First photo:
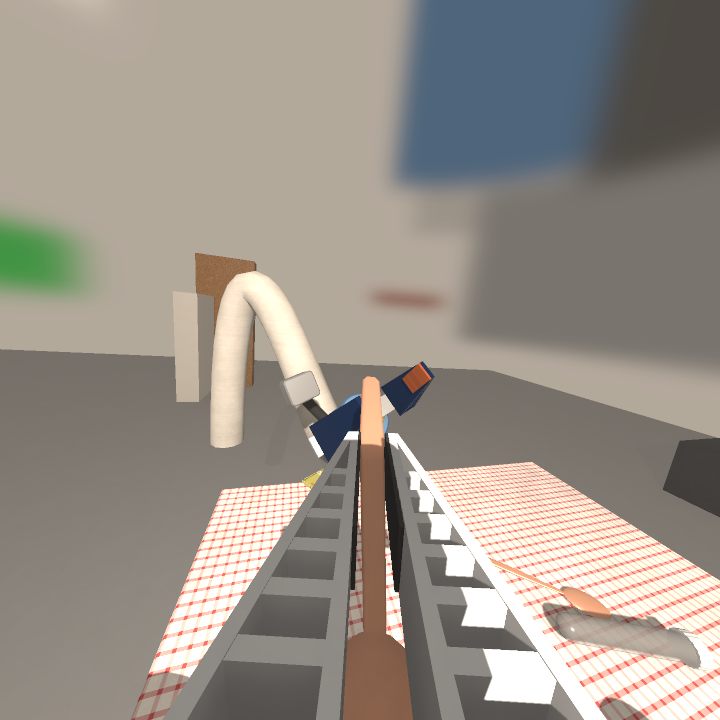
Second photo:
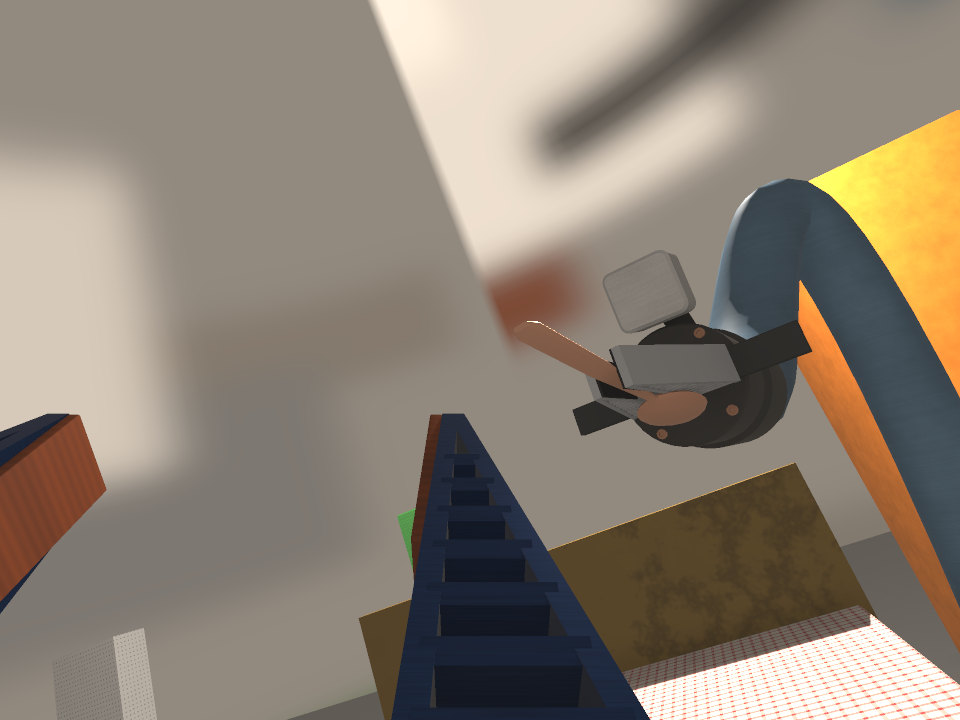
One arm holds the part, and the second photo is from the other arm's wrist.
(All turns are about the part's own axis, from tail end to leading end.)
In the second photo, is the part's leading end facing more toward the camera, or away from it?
toward

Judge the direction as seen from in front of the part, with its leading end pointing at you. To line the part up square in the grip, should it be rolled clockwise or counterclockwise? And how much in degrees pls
4 degrees clockwise
